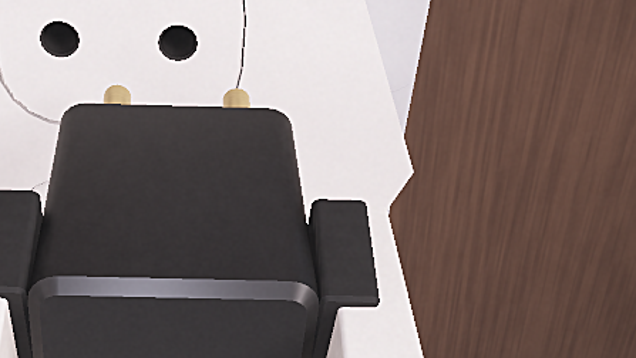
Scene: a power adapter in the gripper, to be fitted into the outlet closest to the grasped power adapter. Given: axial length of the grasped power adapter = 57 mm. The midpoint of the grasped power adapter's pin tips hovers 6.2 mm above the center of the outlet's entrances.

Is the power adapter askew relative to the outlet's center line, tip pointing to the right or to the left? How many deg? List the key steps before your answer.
Tip at (177, 97)
50 mm back along its center line: (173, 303)
If it were straight, that would be at (172, 301)
The difference has a component of 1.8 px to the right
At about 8.22 px/mm, that's 1.8 / 8.22 = 0.2 mm
Its rear end leans asin(0.2 / 50) = 0° that way
Final answer: 0°
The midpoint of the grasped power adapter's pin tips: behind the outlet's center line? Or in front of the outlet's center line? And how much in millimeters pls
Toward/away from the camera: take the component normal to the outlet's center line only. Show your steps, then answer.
Tip at (177, 97), outlet at (118, 41)
Gap along the axis ≈ 6.2 mm
Pushed straight in, it lands at (177, 78)
Its miss has a component of 31.8 px away from the viewer
Scale that way ≈ 5.54 px/mm
Offset = 31.8 / 5.54 = 5.7 mm
Final answer: 5.7 mm behind
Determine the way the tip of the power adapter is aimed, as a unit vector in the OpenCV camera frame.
[-0.01, -0.63, 0.77]
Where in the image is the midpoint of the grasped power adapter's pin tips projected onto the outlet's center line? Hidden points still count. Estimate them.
(116, 59)
